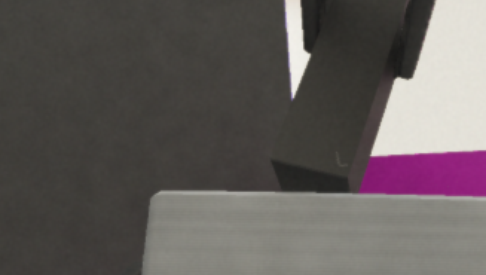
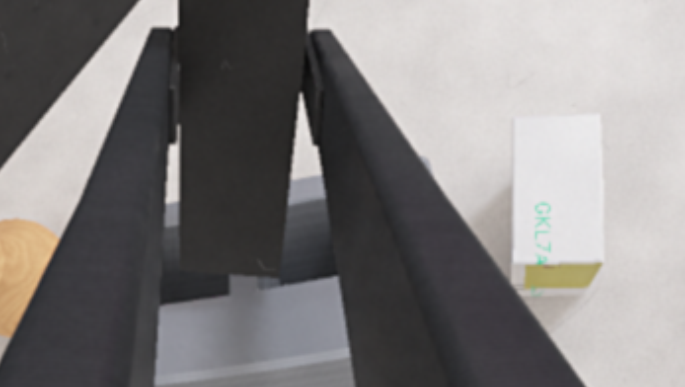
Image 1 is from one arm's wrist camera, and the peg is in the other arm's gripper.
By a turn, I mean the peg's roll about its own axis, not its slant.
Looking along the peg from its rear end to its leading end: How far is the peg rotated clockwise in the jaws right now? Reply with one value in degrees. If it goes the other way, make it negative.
5
